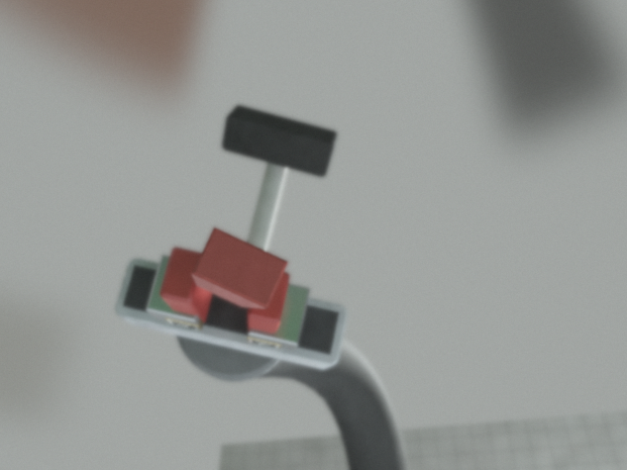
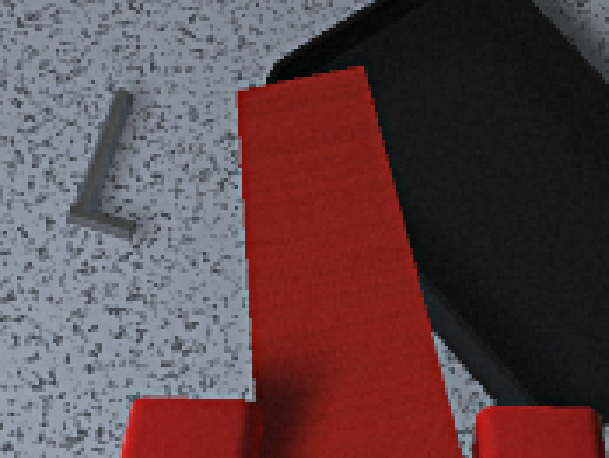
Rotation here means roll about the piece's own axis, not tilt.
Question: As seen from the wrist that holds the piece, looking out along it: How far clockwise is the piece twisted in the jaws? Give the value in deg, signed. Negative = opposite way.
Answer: -12

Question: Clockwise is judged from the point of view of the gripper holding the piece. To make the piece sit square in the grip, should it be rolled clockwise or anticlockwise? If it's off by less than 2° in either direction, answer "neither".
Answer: clockwise

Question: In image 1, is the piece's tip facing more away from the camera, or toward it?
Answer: toward

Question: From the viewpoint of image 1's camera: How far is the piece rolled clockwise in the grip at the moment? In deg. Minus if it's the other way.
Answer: 12
